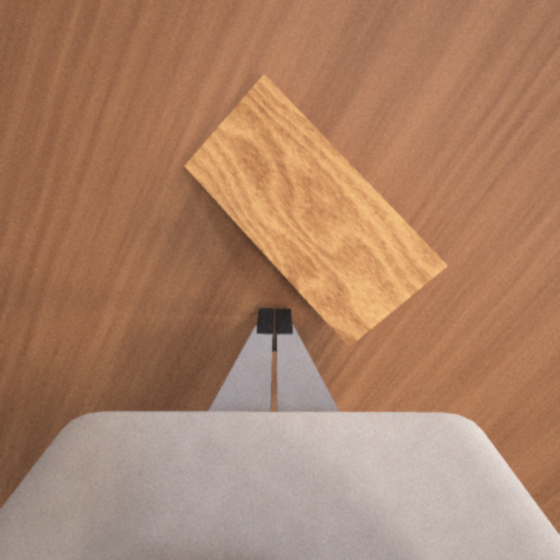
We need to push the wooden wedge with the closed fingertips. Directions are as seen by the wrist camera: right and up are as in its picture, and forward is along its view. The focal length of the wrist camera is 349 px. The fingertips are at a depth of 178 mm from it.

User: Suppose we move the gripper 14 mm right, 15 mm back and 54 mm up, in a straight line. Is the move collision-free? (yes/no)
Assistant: no
